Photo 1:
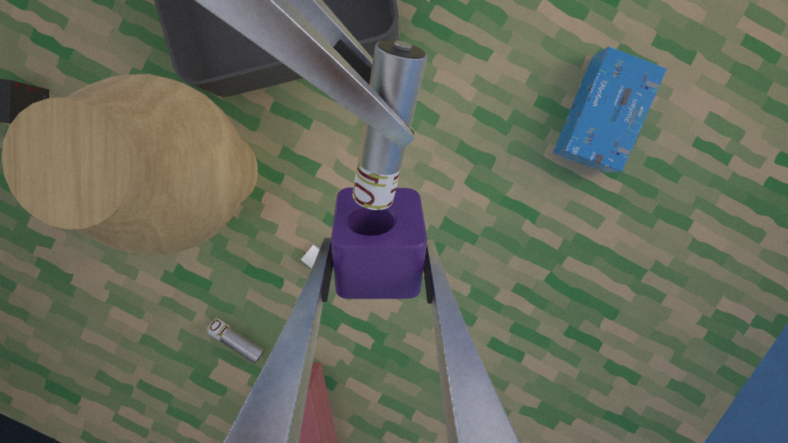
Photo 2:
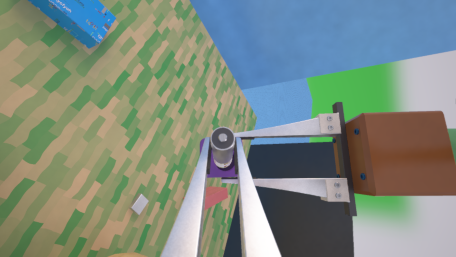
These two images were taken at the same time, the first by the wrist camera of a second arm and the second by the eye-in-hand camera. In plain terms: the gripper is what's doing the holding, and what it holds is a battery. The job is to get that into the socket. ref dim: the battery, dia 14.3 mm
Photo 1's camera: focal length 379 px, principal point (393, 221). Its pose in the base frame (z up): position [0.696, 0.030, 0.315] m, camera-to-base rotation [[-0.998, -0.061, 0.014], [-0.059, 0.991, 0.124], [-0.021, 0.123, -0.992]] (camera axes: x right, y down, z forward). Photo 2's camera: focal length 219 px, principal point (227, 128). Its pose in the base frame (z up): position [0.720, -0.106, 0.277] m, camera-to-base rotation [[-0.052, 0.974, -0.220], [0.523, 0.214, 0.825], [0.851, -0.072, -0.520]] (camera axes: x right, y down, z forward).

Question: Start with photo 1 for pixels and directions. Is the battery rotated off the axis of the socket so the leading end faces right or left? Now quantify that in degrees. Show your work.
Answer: Leading end at (372, 197)
50 mm back along its center line: (402, 48)
If it were straight, that would be at (373, 44)
The difference has a component of 28.0 px right
At about 3.76 px/mm, that's 28.0 / 3.76 = 7.4 mm
Its rear end leans asin(7.4 / 50) = 9° that way, so its leading end points left
Answer: left, 9°
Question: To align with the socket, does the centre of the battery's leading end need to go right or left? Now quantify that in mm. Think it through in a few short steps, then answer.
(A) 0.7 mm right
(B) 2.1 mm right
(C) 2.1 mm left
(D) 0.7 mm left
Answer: Leading end at (372, 197), socket at (370, 218)
Gap along the axis ≈ 7.8 mm
Pushed straight in, it lands at (372, 215)
Its miss has a component of 2.0 px right
Scale that way ≈ 2.78 px/mm
Offset = 2.0 / 2.78 = 0.7 mm
Answer: D
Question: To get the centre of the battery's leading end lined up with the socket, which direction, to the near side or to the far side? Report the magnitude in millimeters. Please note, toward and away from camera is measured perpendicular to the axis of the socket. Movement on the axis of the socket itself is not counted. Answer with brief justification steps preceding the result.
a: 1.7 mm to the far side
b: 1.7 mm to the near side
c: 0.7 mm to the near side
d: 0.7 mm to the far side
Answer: Leading end at (372, 197), socket at (370, 218)
Gap along the axis ≈ 7.8 mm
Pushed straight in, it lands at (372, 215)
Its miss has a component of 2.9 px to the far side
Scale that way ≈ 1.71 px/mm
Offset = 2.9 / 1.71 = 1.7 mm
Answer: b
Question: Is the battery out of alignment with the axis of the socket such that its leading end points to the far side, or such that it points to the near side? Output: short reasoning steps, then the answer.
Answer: If it were straight, the battery would be seen about 55° from end-on
It's seen about 54° from end-on
Its rear end leans 55 - 54 = 1° to the near side, so its leading end points to the far side
Answer: far side
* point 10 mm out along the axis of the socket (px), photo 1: (370, 195)
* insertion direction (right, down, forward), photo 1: [-0.04, 0.78, 0.62]
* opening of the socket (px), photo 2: (225, 160)
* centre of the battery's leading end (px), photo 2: (222, 158)
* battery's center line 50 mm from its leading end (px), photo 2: (222, 138)
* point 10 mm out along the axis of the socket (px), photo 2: (224, 159)
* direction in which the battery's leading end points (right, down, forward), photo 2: [-0.02, 0.36, 0.93]
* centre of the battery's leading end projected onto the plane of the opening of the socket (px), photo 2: (223, 159)
